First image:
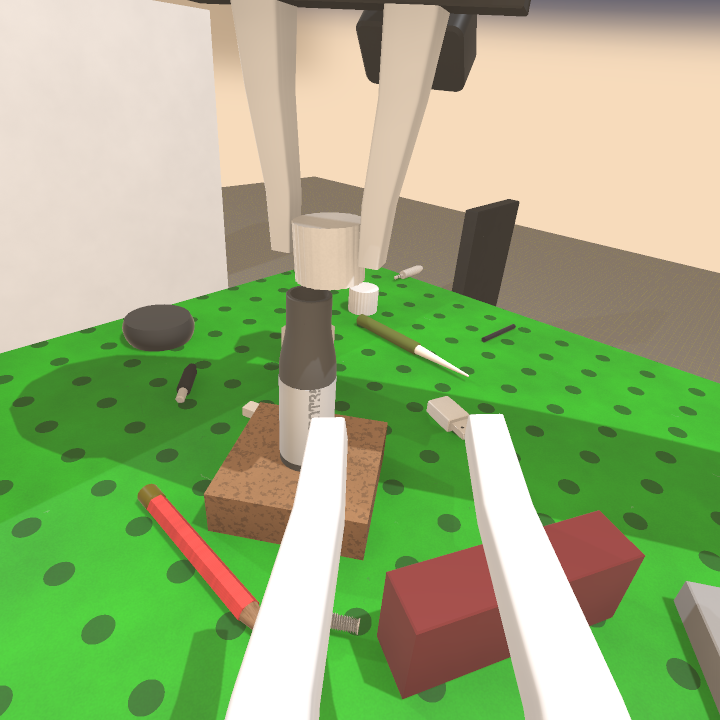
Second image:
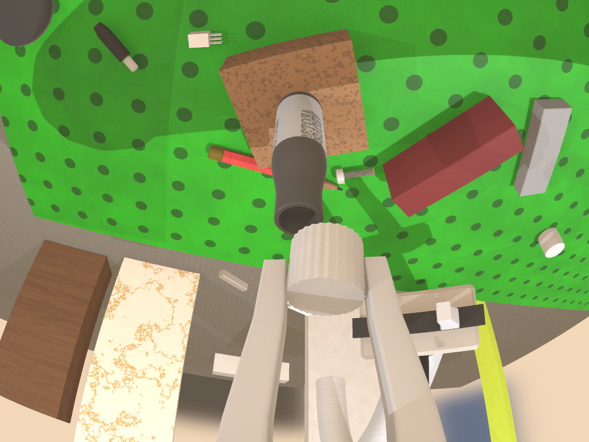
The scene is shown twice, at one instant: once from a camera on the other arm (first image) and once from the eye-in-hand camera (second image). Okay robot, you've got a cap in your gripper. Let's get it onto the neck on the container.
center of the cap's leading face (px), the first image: (330,278)
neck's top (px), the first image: (309,293)
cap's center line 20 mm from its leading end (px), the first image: (328,225)
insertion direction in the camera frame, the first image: [-0.07, 0.87, 0.50]
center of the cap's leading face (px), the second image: (327,246)
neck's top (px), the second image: (298,220)
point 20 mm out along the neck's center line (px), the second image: (298,263)
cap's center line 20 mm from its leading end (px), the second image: (325,293)
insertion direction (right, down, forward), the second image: [0.01, -0.74, 0.67]
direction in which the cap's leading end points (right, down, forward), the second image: [0.09, -0.74, 0.66]
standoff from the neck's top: 9.9 mm
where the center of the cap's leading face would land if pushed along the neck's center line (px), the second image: (325,226)
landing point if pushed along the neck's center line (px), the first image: (329,301)

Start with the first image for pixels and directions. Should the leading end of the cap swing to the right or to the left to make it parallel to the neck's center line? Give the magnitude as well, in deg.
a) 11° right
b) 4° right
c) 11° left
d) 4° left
d

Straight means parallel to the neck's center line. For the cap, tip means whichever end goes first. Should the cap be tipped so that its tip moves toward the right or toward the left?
Its tip should move toward the left.

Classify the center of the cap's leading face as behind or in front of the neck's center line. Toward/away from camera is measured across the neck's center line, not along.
in front

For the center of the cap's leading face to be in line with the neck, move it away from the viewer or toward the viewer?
away

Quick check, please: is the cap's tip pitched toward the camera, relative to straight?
Yes

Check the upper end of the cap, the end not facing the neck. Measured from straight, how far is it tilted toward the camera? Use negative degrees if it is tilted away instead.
-2°

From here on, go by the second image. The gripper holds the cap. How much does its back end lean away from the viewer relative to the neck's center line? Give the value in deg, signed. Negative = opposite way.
0

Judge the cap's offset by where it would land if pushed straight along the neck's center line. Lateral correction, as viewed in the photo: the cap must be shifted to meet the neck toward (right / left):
Left

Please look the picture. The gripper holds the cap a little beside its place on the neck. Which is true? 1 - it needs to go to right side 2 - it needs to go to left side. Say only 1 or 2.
2
